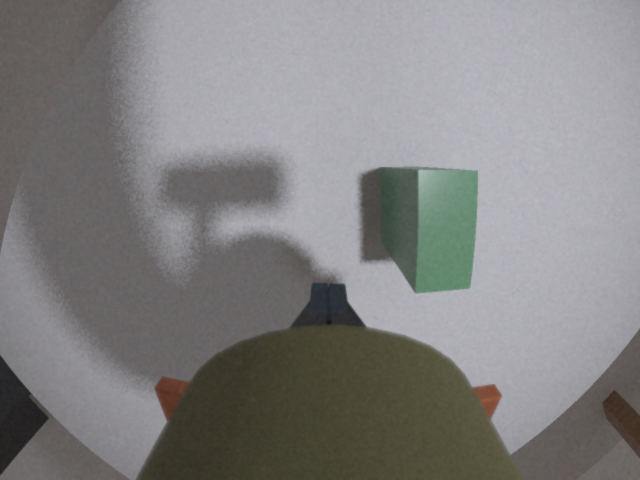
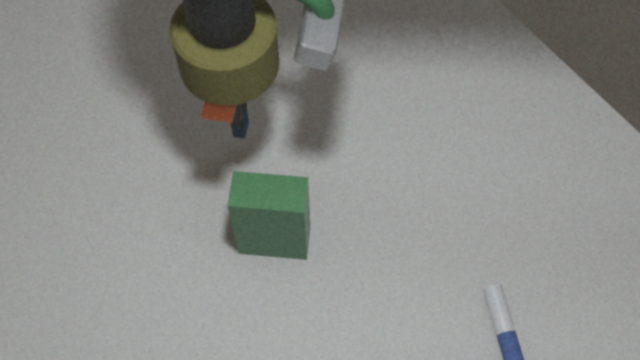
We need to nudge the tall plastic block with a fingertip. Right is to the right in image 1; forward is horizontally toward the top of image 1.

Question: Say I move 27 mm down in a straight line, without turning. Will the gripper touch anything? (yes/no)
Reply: no
